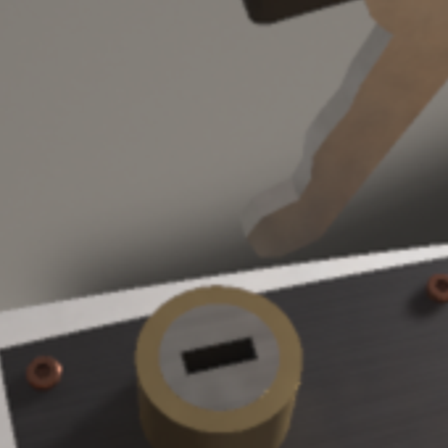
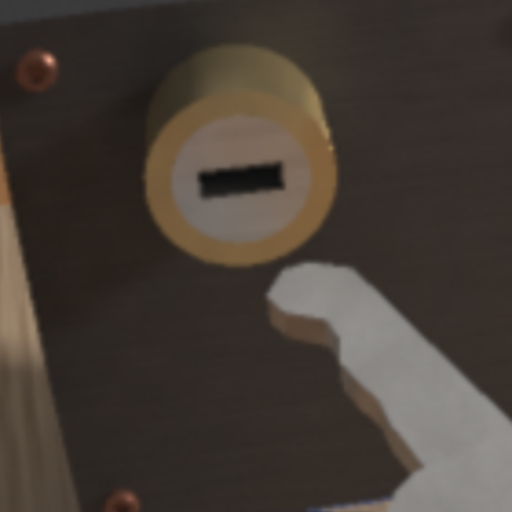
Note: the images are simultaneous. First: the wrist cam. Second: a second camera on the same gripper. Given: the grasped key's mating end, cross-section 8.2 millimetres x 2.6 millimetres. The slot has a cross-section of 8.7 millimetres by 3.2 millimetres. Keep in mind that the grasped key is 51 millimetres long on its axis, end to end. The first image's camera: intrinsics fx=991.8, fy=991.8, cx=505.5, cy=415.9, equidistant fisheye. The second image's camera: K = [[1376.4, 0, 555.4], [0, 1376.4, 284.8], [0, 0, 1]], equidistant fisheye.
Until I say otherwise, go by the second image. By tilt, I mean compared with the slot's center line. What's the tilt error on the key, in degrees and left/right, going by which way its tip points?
19° left
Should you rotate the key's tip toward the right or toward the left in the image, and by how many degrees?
Toward the right, 19°
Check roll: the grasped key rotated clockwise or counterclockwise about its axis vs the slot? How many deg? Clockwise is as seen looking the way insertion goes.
0°
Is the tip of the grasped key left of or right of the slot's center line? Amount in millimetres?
4 mm right
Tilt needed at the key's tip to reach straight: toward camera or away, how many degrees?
Away, 3°
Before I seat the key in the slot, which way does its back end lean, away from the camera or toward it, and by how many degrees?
Away from the camera, by 3 degrees.
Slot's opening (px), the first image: (219, 355)
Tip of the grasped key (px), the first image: (266, 245)
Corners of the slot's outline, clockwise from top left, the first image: (179, 352), (251, 336), (258, 359), (186, 375)
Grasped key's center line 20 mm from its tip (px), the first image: (365, 111)
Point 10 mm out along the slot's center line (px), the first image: (223, 310)
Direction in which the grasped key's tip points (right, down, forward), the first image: [-0.58, 0.46, 0.68]
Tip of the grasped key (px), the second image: (296, 279)
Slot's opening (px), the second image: (241, 180)
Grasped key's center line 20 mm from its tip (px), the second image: (405, 394)
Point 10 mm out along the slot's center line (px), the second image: (247, 225)
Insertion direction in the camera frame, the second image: [-0.26, -0.49, 0.83]
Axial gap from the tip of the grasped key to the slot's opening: 21 mm
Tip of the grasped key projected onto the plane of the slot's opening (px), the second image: (277, 177)
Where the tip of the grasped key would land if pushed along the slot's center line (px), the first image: (250, 350)
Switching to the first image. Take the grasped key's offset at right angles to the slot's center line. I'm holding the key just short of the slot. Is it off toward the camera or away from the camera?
It's off away from the camera.
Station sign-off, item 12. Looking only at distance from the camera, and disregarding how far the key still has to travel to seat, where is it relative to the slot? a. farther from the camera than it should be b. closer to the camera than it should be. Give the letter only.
a
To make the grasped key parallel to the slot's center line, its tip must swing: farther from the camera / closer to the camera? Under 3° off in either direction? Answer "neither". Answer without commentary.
Farther
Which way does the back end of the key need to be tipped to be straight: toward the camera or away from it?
The back end needs to be tipped toward the camera.
